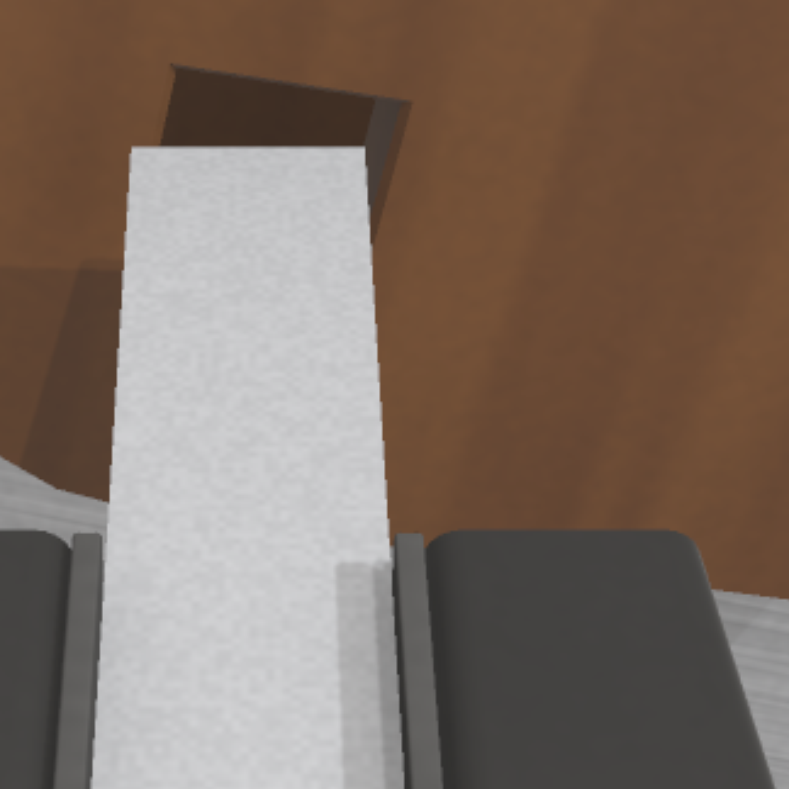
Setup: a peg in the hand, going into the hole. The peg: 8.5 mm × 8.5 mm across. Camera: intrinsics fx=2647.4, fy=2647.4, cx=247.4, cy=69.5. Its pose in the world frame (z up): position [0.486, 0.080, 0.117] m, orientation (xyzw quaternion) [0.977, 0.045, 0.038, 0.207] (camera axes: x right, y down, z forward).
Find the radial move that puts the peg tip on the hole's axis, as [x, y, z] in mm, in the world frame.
[0.9, -0.4, 0.0]
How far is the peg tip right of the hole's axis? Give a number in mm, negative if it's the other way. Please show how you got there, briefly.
Tip at [247, 236], hole at [267, 184]
Gap along the axis ≈ 4.2 mm
Pushed straight in, it lands at [244, 174]
Its miss has a component of 21.8 px left
Scale that way ≈ 25.74 px/mm
Offset = 21.8 / 25.74 = 0.8 mm
=> -0.8
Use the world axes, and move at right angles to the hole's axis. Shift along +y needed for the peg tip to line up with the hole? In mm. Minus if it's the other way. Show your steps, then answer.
Move right ≈ 0.8 mm, along [0.99, 0.16, 0.03]
Move farther from the camera ≈ 0.5 mm, along [0.16, -0.98, -0.13]
y: 0.8 × 0.16 + 0.5 × -0.98 = -0.4 mm
=> -0.4
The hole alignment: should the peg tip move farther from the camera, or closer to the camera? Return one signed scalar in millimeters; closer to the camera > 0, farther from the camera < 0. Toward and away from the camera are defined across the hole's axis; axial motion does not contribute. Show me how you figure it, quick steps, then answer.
Tip at [247, 236], hole at [267, 184]
Gap along the axis ≈ 4.2 mm
Pushed straight in, it lands at [244, 174]
Its miss has a component of 11.2 px closer to the camera
Scale that way ≈ 21.37 px/mm
Offset = 11.2 / 21.37 = 0.5 mm
=> -0.5
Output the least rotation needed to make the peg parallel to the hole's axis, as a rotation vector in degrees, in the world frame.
[-3, 1, 0]
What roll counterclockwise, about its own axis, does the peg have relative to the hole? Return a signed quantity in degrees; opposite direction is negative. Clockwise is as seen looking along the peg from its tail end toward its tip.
11
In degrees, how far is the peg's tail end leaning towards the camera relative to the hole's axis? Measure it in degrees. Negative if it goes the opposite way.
-2
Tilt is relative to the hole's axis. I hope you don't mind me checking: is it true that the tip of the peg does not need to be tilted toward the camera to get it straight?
Yes
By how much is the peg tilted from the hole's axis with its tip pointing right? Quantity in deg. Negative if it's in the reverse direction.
2
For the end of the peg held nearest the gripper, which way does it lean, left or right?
left
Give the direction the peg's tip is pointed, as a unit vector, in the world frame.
[0.04, 0.18, -0.98]
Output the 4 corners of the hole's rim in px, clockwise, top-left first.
[176, 72], [402, 107], [352, 289], [136, 258]
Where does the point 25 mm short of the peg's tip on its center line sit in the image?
[247, 753]
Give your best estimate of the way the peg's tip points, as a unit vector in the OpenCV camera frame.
[0.00, -0.56, 0.83]
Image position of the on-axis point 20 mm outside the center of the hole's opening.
[289, 528]
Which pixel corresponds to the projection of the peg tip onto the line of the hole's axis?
[271, 246]
